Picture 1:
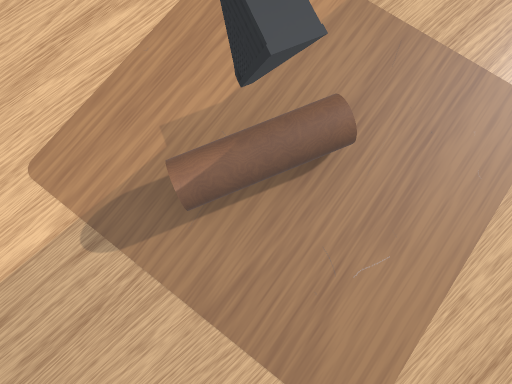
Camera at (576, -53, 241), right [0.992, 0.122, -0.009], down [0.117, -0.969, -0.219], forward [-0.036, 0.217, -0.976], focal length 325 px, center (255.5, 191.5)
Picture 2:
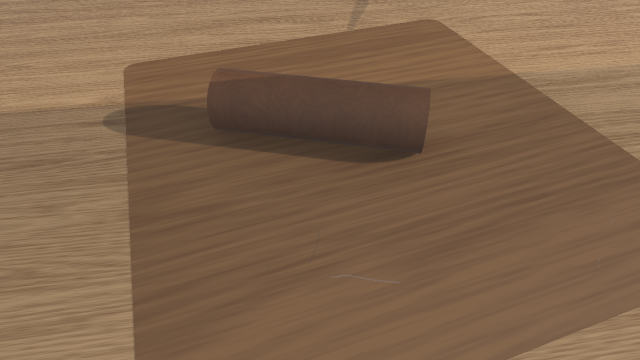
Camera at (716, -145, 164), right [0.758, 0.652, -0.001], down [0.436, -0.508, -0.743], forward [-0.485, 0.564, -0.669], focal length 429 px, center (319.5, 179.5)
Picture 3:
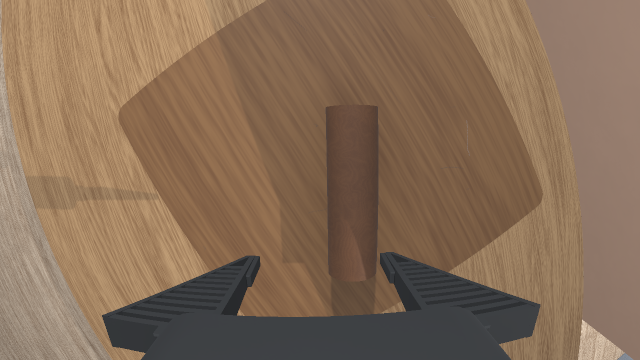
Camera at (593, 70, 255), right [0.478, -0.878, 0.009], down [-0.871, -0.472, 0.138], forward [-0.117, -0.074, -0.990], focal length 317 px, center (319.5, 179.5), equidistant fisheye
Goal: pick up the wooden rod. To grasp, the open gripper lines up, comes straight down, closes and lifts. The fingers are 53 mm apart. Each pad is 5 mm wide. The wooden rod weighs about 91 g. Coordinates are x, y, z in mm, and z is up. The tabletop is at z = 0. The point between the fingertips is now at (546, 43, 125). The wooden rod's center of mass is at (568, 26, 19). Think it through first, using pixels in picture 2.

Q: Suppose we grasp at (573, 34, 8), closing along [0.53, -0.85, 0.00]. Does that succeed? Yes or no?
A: Open fingertips: (327, 148) and (337, 101)
Their height above the table: 8 mm
Way in: clear.
The fingers overlap it by 31 mm from their tips.
Width at the pads: 38 mm
Once gripped, the pads press on it head-on.
Weight: about 91 g
Center of mass: (318, 109), 8 mm horizontally from the middle of where it's gripped
The pads can hold that.
Answer: Yes
